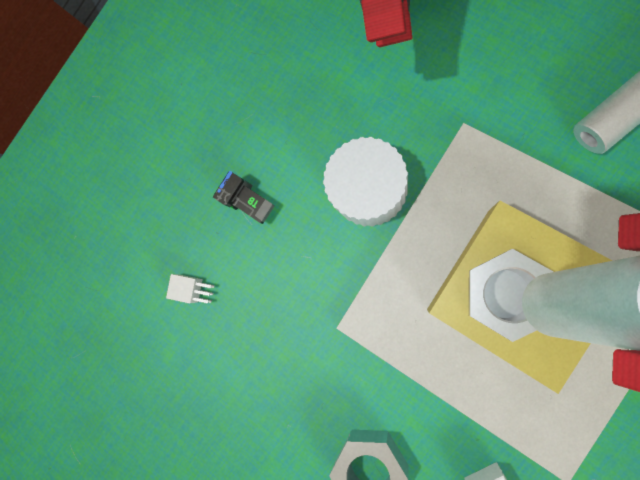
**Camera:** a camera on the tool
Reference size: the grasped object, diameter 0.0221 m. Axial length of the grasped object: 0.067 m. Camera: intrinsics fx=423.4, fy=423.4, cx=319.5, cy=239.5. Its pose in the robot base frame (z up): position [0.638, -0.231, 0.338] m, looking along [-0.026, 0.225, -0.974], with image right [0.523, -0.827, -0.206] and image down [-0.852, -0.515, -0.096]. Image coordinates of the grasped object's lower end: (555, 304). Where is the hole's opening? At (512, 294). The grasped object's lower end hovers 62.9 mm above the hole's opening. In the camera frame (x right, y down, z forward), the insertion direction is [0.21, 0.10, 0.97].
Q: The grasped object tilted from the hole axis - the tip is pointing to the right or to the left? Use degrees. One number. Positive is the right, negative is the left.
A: -4.8
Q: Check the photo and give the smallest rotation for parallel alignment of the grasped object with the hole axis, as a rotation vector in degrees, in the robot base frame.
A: [-2, -5, 0]
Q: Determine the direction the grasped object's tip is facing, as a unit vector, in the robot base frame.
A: [-0.09, 0.04, -0.99]
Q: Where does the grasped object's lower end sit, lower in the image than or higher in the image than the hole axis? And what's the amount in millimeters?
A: 1.4 mm lower
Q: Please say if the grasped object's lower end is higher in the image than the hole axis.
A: No
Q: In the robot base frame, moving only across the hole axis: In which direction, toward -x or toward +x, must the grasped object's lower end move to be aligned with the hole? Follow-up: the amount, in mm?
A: 1.3 mm +x
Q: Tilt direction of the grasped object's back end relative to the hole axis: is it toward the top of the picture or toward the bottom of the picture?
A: Up
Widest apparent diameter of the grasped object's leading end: 69 px
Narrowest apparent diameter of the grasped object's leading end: 62 px
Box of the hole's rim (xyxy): [485, 268, 540, 321]
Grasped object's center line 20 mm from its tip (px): (583, 304)
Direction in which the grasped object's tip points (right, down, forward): [0.12, 0.15, 0.98]
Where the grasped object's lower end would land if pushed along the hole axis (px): (512, 297)
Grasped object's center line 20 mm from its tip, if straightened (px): (577, 308)
